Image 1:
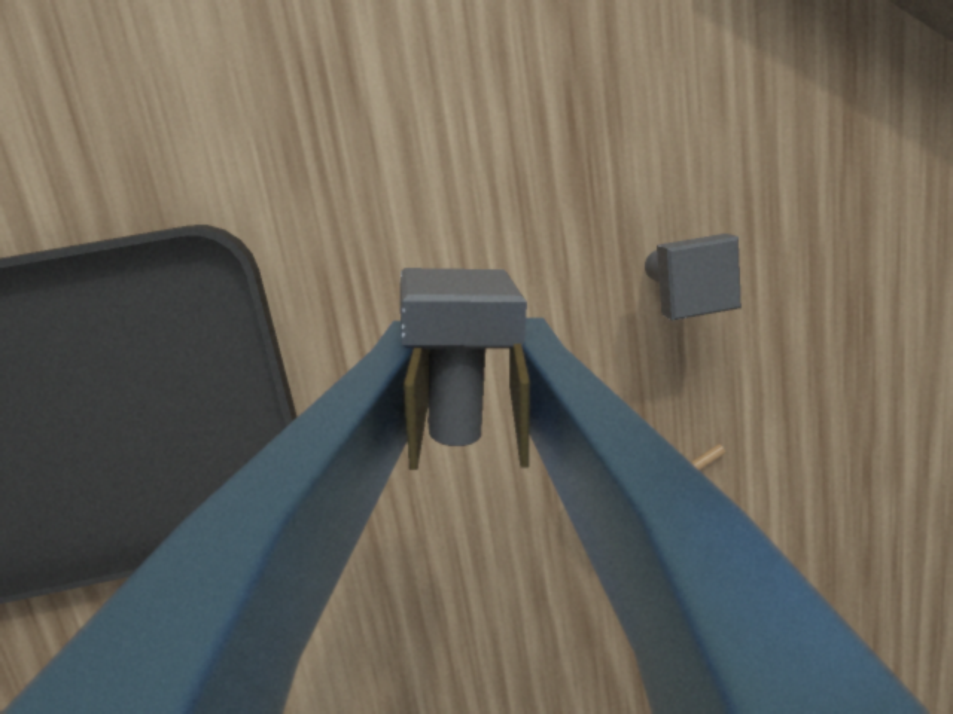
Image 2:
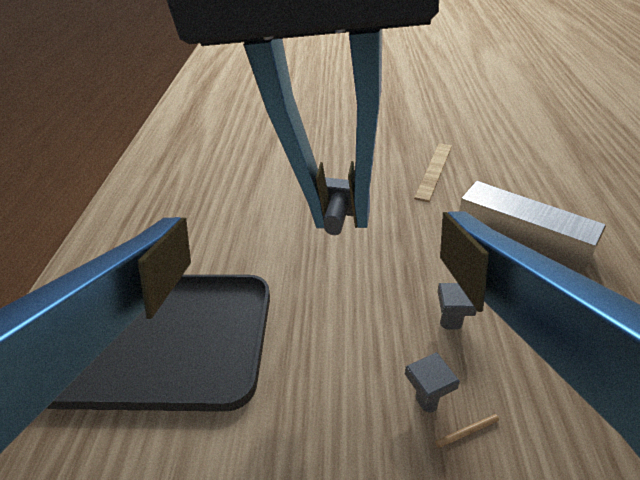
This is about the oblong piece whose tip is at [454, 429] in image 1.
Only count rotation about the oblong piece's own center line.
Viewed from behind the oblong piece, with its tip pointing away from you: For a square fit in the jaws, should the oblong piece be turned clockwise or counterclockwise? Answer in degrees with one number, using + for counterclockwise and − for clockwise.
-6.5
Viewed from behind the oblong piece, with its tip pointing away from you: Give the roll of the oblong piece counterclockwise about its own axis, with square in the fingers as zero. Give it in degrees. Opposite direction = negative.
6.5
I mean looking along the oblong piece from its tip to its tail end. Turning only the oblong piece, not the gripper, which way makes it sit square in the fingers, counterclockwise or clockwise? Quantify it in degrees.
counterclockwise, 6.5 degrees
